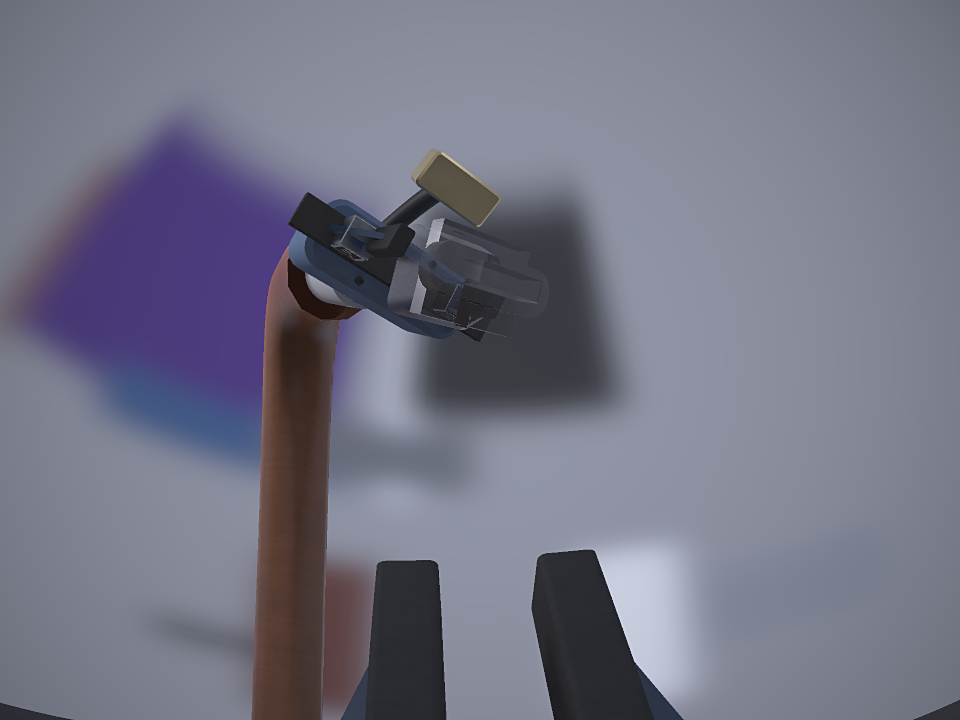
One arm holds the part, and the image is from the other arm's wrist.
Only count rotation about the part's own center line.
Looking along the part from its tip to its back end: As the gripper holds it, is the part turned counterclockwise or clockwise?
Counterclockwise
